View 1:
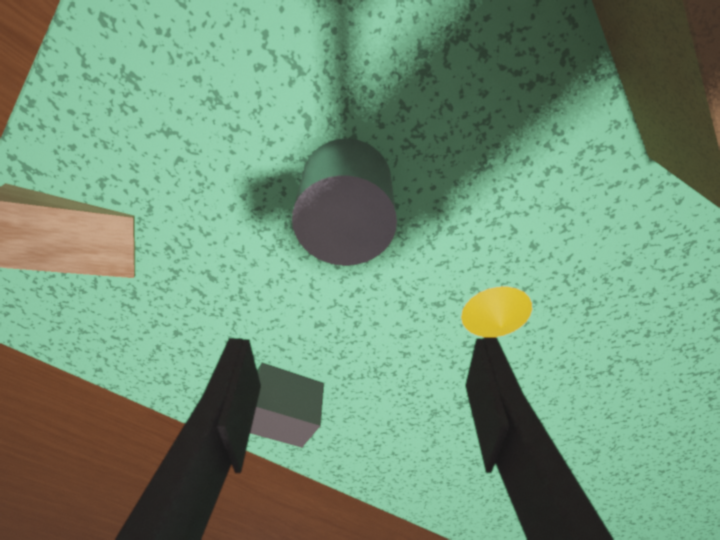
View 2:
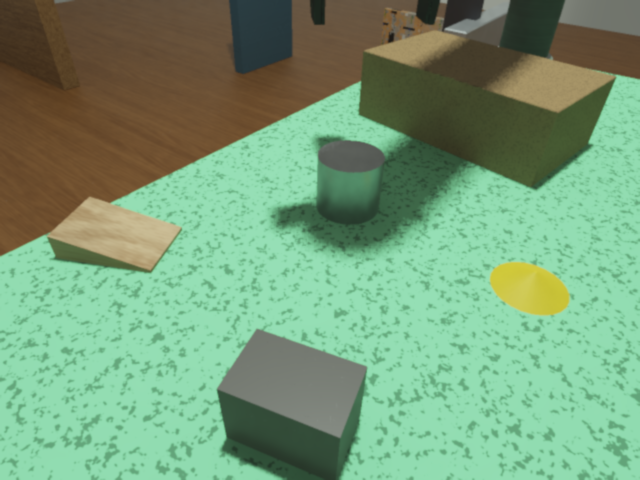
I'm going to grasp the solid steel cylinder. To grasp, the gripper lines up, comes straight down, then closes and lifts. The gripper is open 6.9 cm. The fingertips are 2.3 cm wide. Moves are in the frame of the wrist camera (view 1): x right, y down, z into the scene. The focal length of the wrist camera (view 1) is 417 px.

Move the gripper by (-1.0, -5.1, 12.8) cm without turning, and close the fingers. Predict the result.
It slips out as the fingers close.

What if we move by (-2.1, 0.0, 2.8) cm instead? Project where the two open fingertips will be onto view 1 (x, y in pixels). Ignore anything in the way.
(220, 347) and (397, 346)

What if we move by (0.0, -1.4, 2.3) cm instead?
(270, 311) and (452, 310)

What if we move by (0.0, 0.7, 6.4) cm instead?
(290, 346) and (434, 346)

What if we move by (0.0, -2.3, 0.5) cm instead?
(260, 289) and (465, 288)

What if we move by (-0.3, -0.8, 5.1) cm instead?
(279, 319) and (433, 318)

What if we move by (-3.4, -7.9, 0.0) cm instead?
(150, 119) and (364, 117)

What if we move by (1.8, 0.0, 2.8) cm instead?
(319, 347) and (496, 346)

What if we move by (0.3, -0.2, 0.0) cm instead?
(264, 357) and (478, 356)
